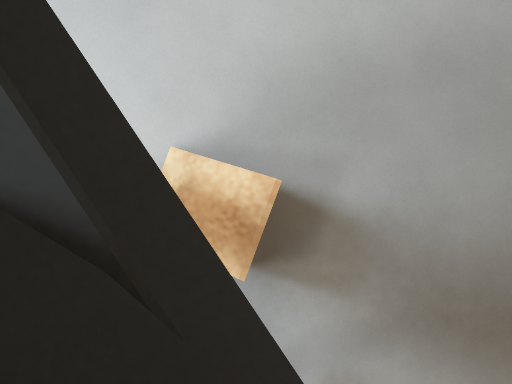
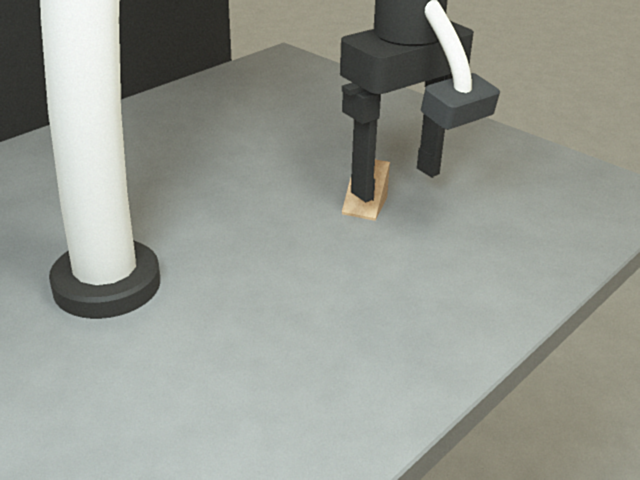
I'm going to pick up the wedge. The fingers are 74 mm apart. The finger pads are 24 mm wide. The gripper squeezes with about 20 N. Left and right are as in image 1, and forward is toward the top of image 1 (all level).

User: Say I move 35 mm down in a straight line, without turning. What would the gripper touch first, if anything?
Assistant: The wedge
